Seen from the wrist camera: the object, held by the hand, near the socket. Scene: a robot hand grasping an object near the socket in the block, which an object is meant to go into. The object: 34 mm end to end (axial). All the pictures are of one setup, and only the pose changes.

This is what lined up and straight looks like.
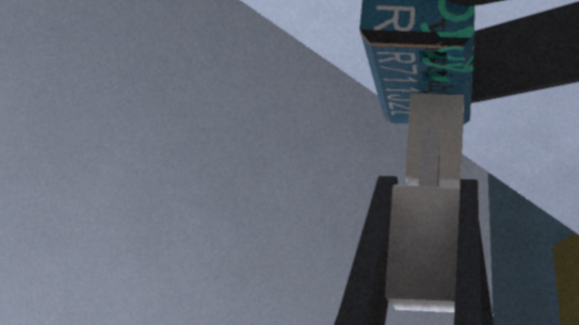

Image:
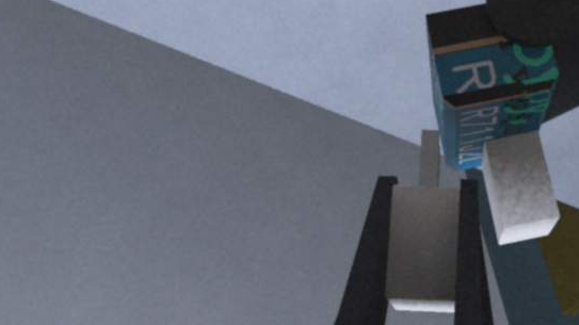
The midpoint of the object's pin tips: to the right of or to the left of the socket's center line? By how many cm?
left, 1.9 cm

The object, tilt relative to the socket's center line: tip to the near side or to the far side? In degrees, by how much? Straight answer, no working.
far side, 2 deg

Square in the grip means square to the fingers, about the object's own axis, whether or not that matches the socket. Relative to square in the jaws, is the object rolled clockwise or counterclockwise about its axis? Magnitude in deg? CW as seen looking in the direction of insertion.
0 deg

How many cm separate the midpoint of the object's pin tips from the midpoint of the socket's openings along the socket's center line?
0.2 cm

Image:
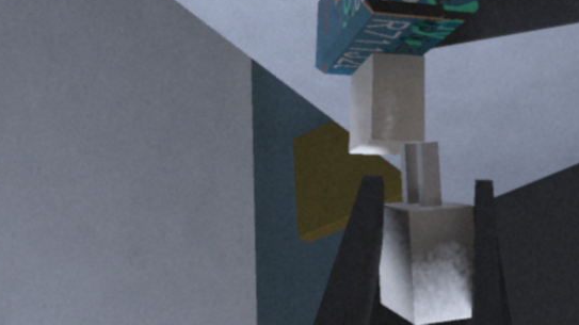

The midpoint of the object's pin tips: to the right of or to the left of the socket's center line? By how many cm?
0.0 cm

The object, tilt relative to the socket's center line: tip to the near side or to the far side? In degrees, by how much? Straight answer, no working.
near side, 8 deg

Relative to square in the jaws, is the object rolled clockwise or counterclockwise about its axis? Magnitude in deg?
clockwise, 20 deg

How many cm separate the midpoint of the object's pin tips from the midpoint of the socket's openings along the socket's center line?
2.4 cm

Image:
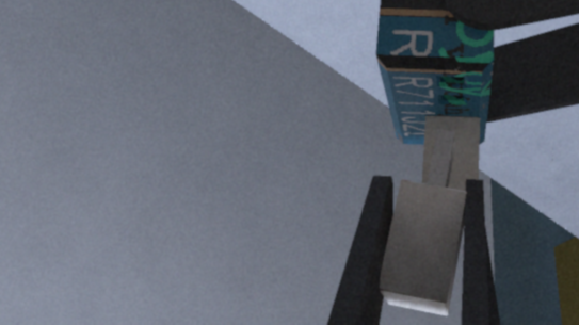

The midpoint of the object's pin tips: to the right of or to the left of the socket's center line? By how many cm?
left, 0.1 cm

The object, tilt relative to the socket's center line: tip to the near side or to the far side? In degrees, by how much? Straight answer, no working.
far side, 1 deg

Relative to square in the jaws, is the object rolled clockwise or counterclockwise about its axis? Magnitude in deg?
0 deg

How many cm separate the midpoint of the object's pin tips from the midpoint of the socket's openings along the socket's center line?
1.1 cm

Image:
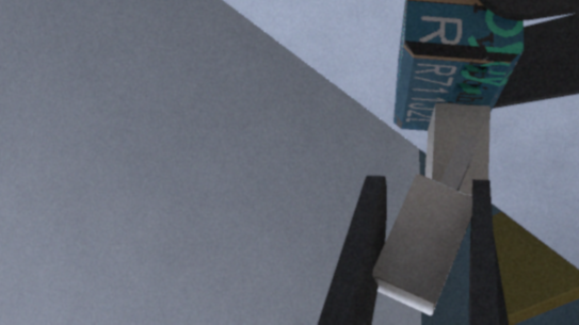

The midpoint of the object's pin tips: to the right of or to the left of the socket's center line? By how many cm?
left, 0.1 cm

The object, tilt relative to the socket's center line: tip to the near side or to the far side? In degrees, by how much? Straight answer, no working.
far side, 3 deg

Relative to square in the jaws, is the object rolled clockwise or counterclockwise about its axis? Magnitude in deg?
clockwise, 4 deg

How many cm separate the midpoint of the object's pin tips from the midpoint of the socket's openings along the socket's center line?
1.3 cm
